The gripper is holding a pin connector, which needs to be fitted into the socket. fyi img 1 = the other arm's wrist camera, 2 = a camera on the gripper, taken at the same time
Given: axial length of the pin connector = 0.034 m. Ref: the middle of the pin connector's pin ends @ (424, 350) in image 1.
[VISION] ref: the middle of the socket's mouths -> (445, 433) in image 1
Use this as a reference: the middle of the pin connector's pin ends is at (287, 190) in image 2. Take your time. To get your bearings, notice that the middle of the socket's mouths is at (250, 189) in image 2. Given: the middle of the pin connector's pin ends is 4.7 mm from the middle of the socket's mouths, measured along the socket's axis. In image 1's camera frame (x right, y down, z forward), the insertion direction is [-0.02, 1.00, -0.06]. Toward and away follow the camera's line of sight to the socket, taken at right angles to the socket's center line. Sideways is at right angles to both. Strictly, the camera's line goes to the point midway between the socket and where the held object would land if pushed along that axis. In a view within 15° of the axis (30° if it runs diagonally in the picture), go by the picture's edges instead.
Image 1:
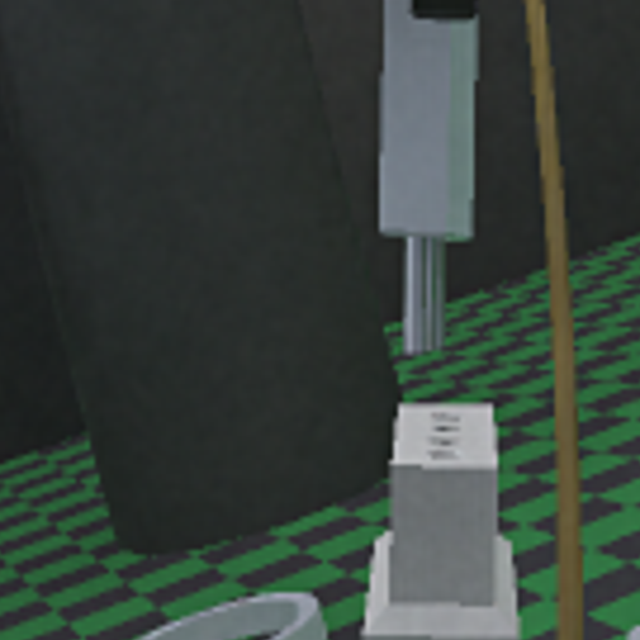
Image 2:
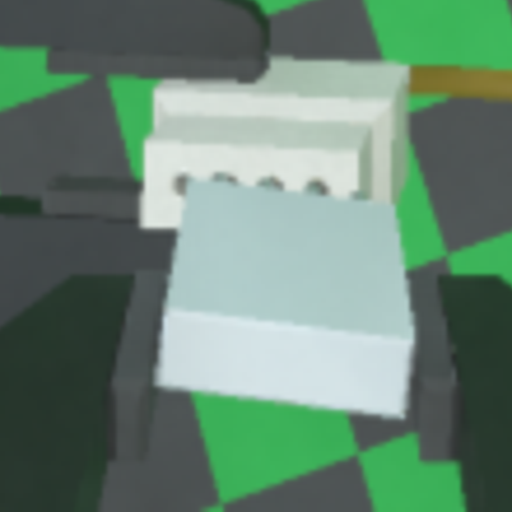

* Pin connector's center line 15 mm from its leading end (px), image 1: (430, 127)
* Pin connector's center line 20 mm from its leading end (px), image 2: (286, 282)
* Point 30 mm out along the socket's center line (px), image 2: (165, 329)
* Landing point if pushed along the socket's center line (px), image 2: (297, 172)
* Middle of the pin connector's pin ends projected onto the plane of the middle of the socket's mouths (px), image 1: (423, 420)
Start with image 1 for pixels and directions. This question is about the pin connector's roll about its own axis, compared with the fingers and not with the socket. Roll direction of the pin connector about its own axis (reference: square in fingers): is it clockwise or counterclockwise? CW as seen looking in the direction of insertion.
Clockwise
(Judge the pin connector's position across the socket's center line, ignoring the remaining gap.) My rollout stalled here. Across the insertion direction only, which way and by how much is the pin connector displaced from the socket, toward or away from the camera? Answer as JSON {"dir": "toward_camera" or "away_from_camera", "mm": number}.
{"dir": "away_from_camera", "mm": 3.7}
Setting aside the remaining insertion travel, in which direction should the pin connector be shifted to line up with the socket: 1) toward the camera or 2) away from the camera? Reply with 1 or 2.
1
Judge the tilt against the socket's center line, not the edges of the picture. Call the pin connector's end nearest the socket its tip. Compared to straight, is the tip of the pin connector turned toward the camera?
Yes
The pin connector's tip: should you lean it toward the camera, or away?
away
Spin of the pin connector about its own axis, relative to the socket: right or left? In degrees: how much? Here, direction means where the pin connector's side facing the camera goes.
7° left
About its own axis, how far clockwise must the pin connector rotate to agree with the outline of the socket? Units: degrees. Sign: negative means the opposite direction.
-7
